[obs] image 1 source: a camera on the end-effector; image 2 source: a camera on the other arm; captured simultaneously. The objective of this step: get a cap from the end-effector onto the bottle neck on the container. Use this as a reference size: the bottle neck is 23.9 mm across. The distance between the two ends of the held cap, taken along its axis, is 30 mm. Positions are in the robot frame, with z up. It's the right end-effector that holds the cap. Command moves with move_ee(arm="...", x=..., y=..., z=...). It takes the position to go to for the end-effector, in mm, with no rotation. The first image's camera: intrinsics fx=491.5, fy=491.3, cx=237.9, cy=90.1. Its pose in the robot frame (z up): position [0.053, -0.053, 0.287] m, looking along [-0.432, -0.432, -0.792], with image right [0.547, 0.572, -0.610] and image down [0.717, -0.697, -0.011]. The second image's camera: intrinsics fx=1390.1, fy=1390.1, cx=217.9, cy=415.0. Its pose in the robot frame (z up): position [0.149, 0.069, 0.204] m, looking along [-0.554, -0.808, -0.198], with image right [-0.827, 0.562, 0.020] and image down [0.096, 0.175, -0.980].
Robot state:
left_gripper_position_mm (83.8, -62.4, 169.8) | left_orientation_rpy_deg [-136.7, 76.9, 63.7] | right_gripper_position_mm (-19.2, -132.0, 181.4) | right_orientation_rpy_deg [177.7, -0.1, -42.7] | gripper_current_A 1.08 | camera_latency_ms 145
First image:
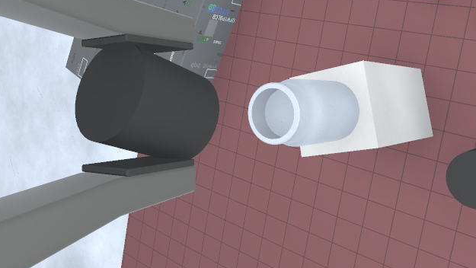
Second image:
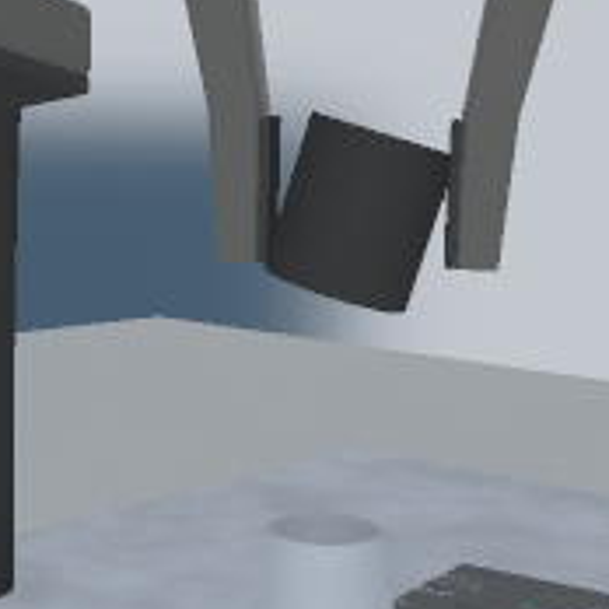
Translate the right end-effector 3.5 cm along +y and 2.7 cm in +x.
move_ee(arm="right", x=7.8, y=-97.0, z=181.4)
